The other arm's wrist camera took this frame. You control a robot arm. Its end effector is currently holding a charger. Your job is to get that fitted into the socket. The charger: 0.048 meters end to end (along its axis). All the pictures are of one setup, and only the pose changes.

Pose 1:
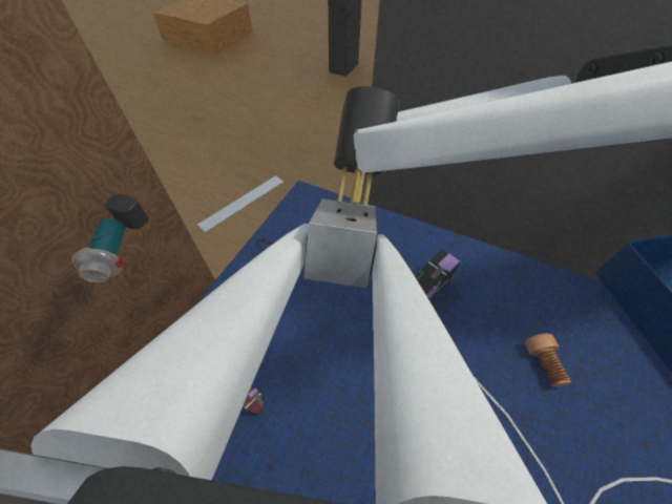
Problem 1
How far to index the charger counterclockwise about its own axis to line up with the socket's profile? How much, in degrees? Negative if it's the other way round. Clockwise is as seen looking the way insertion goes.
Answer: -8
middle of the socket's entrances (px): (351, 215)
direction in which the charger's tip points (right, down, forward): [-0.16, 0.98, 0.07]

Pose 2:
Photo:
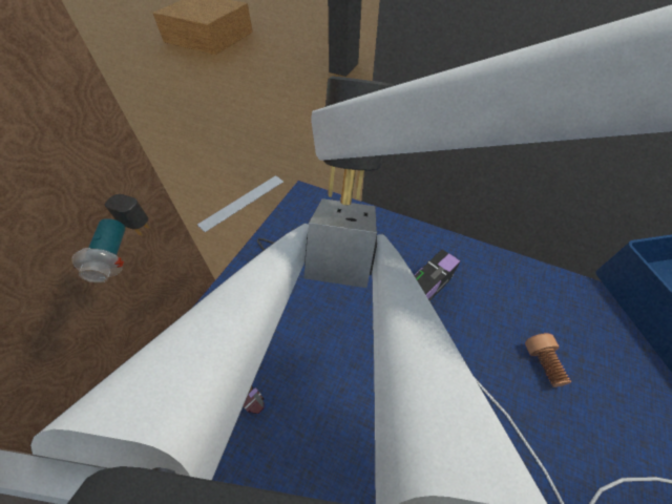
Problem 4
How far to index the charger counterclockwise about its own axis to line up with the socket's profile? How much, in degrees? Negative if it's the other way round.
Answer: -10
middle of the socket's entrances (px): (351, 215)
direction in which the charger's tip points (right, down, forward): [-0.11, 0.89, 0.45]

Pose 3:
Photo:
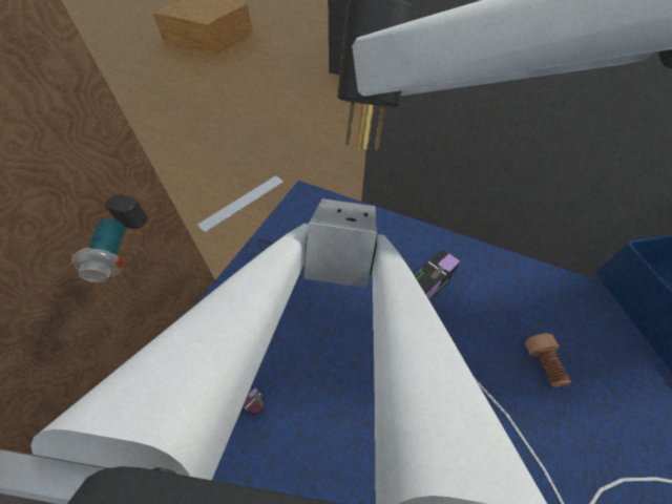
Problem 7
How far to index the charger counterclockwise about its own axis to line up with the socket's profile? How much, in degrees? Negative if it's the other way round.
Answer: 0
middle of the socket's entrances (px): (351, 215)
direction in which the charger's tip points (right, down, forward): [-0.12, 0.91, 0.40]

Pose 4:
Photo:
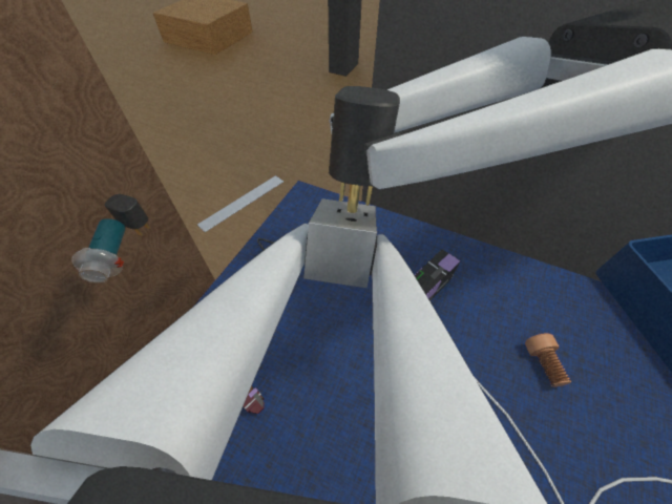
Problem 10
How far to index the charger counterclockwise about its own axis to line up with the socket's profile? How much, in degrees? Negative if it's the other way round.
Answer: 3
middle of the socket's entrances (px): (351, 215)
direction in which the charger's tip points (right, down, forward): [-0.10, 0.81, 0.57]
